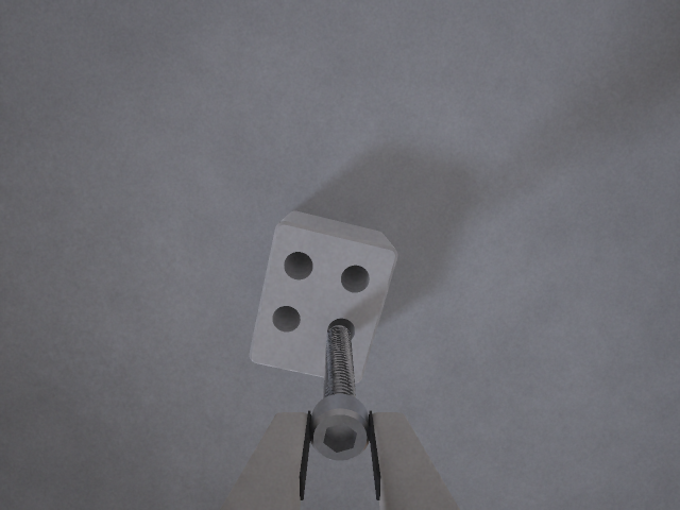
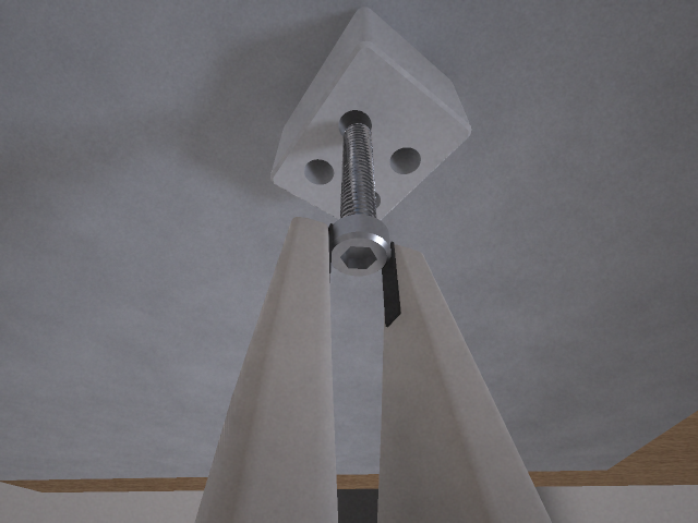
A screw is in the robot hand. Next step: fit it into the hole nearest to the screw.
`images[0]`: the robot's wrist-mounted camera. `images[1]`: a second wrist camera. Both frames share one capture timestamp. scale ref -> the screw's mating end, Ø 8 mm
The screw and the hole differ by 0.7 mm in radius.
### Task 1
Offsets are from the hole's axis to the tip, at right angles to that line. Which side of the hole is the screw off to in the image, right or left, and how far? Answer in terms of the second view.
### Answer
Right, 0.7 mm

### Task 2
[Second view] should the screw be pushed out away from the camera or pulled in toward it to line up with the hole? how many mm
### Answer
pulled in toward the camera, 0.7 mm

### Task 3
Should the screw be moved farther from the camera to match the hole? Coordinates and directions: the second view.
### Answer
No

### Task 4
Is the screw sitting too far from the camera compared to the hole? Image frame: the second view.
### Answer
Yes
